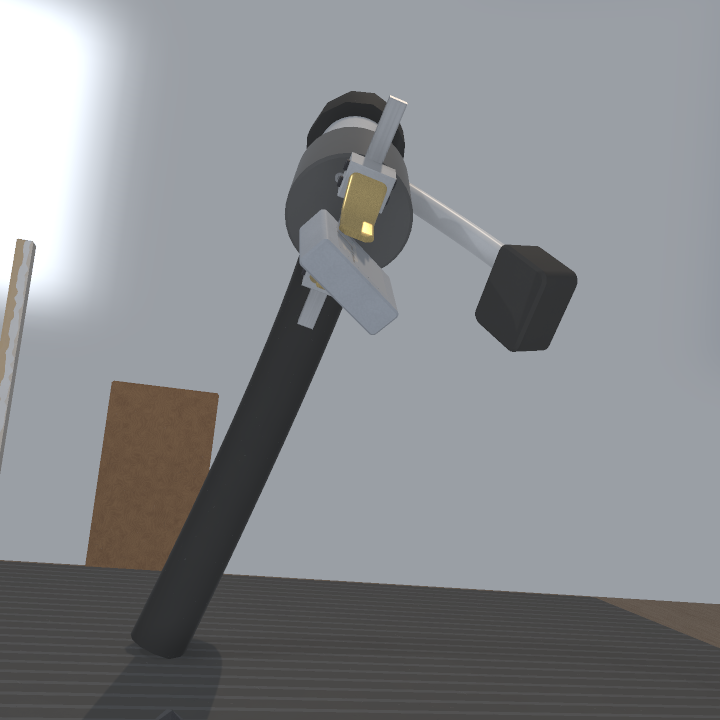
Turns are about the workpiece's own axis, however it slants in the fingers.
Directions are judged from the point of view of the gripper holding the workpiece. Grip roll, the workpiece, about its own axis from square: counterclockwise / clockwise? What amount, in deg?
counterclockwise, 27°
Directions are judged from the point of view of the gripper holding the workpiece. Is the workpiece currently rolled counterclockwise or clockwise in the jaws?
counterclockwise
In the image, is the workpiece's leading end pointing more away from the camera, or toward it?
toward
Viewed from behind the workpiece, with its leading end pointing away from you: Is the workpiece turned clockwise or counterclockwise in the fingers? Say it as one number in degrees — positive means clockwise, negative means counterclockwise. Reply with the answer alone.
-27
